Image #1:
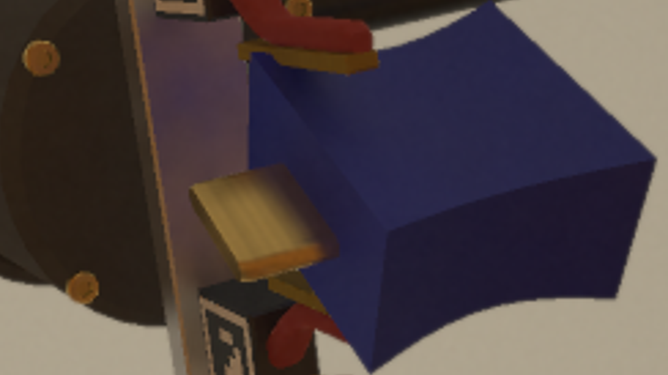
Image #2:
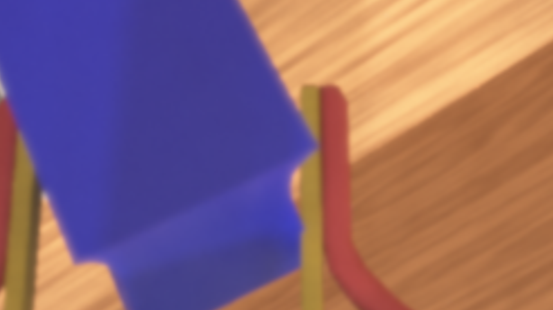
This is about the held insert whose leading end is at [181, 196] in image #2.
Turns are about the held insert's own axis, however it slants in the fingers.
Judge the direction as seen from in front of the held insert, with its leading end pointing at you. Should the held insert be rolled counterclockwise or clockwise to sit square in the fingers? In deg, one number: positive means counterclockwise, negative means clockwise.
26
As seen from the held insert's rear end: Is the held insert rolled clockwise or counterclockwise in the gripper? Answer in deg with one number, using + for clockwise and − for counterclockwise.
-26
